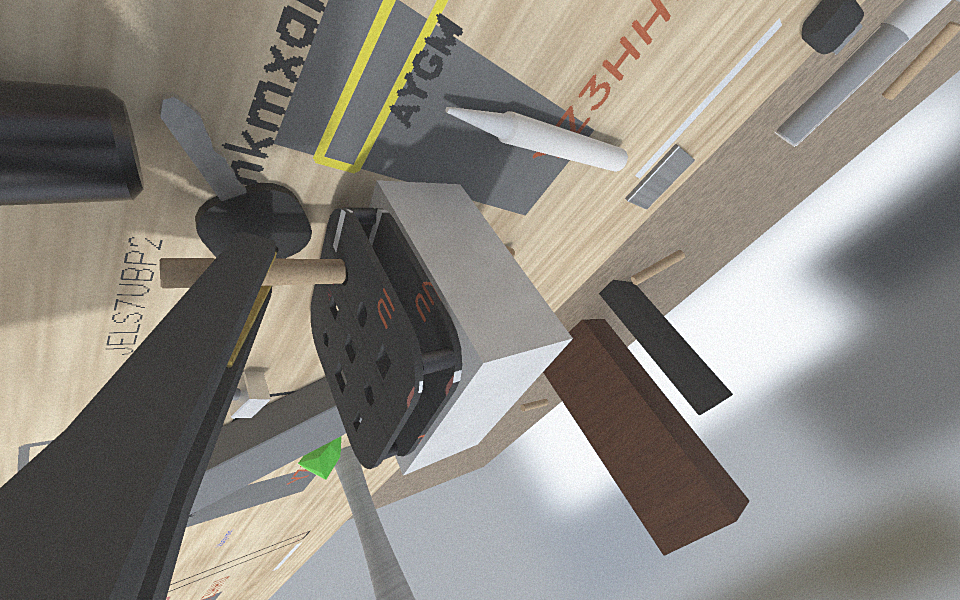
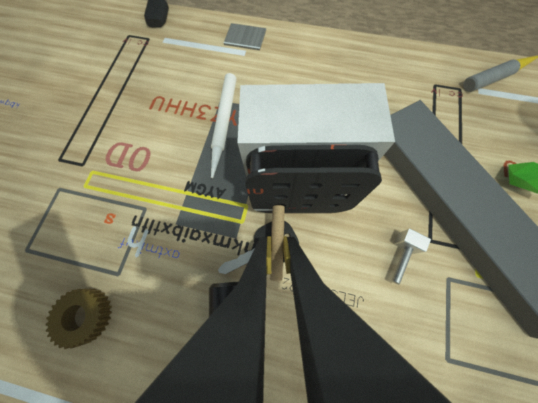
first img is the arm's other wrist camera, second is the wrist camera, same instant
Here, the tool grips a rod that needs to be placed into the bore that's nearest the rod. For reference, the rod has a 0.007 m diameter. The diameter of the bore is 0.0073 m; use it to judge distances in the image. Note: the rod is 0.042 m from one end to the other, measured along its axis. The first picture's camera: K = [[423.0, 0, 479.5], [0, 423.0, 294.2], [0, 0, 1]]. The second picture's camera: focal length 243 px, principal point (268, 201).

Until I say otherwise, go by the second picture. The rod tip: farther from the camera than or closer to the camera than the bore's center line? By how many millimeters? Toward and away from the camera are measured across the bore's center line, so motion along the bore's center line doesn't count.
0.0 mm
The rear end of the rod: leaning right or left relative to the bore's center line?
Left
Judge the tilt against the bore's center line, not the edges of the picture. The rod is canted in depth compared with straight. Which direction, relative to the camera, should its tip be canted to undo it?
Away from the camera
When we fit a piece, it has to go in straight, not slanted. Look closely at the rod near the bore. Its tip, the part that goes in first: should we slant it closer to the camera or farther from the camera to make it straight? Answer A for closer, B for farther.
B
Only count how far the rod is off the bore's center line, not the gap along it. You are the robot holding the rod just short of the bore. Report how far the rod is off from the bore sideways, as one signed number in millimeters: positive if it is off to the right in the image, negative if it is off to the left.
-0.8 mm
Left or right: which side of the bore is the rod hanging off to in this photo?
left
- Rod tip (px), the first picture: (342, 271)
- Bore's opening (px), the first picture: (343, 273)
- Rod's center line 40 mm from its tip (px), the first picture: (168, 273)
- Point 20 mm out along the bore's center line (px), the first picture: (267, 280)
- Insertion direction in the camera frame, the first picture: [0.79, -0.12, 0.60]
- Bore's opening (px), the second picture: (280, 205)
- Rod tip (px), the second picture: (278, 206)
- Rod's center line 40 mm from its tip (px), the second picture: (276, 277)
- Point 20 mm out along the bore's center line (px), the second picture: (280, 239)
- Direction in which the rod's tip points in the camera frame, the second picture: [0.04, -0.97, 0.25]
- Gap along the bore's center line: 0.4 mm
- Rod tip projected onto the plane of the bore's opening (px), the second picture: (278, 205)
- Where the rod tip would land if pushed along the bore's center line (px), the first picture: (343, 271)
